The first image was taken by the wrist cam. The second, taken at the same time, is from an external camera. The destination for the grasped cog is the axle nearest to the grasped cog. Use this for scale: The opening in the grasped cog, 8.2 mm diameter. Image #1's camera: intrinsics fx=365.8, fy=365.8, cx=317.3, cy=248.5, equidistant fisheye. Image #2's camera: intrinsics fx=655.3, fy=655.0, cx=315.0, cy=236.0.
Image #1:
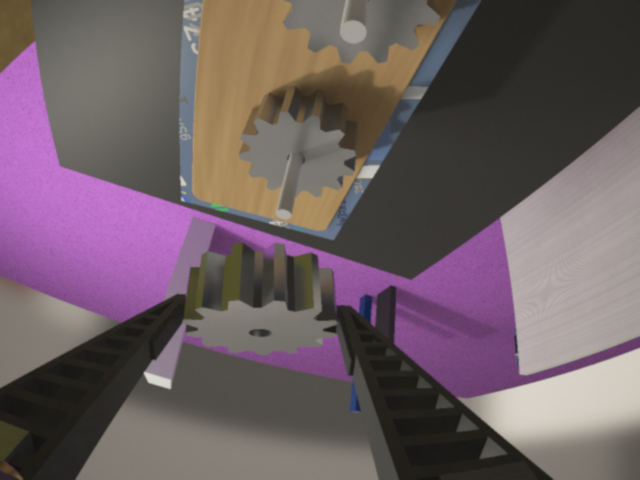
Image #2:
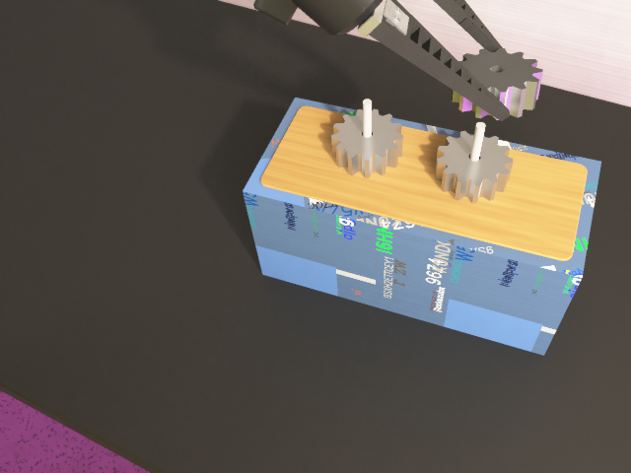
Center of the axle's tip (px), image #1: (283, 214)
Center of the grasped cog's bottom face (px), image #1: (261, 282)
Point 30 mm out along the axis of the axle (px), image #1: (268, 282)
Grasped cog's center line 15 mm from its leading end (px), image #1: (260, 321)
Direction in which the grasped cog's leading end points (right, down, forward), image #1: [-0.05, -0.84, 0.54]
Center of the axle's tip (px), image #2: (480, 125)
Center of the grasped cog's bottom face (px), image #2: (493, 96)
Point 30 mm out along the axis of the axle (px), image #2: (487, 91)
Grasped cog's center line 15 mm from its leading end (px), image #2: (496, 75)
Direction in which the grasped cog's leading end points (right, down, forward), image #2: [0.07, 0.72, 0.69]
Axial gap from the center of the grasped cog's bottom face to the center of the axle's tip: 28.7 mm
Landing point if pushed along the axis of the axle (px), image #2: (487, 129)
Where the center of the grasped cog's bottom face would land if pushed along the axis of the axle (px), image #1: (275, 219)
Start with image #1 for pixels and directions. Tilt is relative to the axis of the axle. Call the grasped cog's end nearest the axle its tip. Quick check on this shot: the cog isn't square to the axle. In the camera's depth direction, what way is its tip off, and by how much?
Away from the camera, 4°
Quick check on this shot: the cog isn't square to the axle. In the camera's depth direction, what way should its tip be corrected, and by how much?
Toward the camera, 4°
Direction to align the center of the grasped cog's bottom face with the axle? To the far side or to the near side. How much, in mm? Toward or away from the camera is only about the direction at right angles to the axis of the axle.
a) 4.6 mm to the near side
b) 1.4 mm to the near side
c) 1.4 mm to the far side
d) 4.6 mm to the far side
a
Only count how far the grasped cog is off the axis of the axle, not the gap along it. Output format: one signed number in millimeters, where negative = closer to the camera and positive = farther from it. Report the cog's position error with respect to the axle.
4.6
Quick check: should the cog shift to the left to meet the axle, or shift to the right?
It should shift to the right.
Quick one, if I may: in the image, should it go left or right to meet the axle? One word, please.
right
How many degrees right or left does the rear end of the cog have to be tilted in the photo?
10° left.
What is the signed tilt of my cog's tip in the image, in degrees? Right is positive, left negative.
-10°
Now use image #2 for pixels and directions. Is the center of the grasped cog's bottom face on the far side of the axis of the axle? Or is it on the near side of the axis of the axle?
Near side
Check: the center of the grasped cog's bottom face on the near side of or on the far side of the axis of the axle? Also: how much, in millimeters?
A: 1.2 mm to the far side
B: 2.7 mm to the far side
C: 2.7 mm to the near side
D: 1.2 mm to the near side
C
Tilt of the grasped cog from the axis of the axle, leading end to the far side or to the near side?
Near side
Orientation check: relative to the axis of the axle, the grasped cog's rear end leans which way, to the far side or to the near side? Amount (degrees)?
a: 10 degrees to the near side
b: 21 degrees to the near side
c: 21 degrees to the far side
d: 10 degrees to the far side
d
